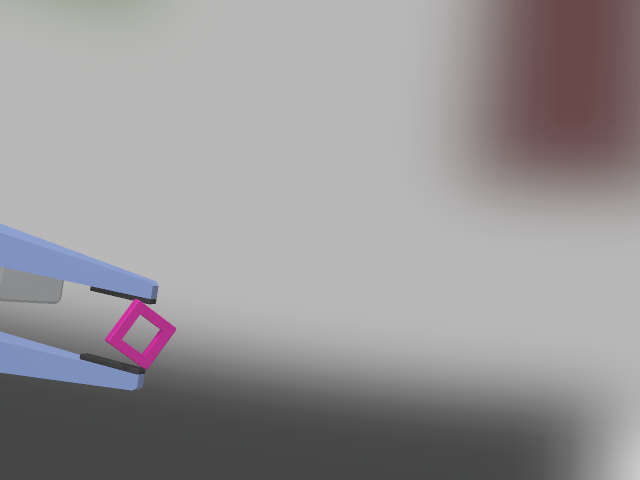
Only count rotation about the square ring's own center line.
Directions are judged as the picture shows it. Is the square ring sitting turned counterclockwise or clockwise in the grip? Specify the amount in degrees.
29.5° clockwise
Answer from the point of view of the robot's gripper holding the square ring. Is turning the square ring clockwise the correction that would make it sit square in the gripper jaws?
yes
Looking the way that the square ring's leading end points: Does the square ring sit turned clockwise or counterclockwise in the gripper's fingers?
counterclockwise
